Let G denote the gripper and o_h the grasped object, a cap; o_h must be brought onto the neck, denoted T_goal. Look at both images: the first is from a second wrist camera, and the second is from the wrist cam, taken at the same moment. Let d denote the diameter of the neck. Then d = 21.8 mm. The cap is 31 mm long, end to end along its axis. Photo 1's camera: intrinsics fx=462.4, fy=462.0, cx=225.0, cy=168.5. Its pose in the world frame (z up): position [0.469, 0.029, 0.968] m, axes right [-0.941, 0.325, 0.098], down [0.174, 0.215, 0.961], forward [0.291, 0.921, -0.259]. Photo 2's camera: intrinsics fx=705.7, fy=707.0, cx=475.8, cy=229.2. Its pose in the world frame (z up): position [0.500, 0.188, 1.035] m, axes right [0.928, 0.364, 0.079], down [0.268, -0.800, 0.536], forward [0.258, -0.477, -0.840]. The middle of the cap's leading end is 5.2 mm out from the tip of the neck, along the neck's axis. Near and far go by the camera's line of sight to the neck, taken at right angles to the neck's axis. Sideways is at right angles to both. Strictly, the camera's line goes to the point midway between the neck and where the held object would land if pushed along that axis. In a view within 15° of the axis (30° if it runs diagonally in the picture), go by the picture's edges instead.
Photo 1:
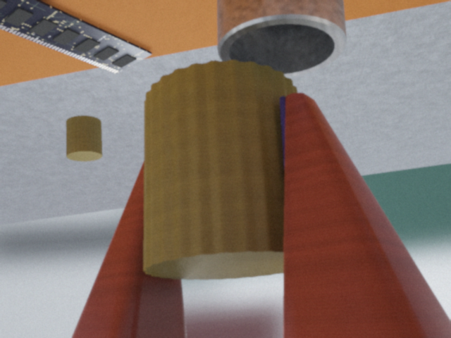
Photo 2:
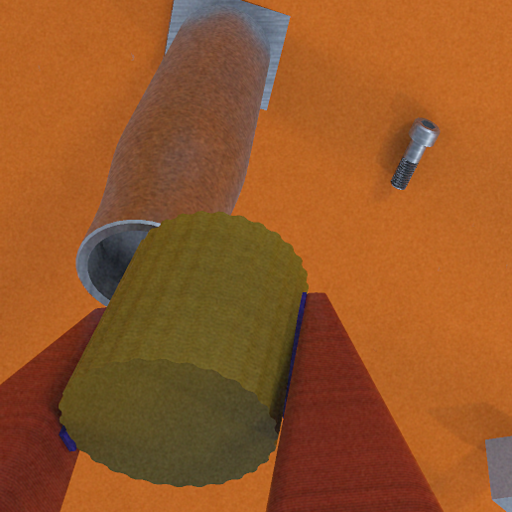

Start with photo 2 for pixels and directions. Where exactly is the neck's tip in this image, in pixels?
(143, 272)

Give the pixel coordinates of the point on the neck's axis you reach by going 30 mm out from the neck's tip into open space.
(96, 401)

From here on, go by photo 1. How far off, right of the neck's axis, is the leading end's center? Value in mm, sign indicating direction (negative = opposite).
-11

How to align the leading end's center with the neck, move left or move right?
right

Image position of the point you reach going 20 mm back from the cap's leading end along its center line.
(227, 204)

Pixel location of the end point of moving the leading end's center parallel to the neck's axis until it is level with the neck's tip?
(221, 78)

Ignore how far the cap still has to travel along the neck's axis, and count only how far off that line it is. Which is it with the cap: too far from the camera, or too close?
Too far from the camera, 10 mm.

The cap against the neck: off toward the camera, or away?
away

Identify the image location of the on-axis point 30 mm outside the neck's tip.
(289, 227)

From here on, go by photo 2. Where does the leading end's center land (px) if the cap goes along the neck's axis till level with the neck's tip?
(227, 260)

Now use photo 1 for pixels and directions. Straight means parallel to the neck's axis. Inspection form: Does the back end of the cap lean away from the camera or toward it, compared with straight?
The back end leans 7° toward the camera.

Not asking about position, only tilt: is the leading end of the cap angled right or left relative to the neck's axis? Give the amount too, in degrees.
3° left

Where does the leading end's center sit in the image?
(221, 103)

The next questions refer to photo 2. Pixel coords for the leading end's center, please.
(223, 277)

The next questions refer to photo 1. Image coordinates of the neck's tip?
(281, 52)

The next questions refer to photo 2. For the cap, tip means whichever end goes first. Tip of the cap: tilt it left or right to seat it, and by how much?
Left by 4°

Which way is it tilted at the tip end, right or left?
right

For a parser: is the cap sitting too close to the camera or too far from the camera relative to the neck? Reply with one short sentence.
It is too close to the camera.
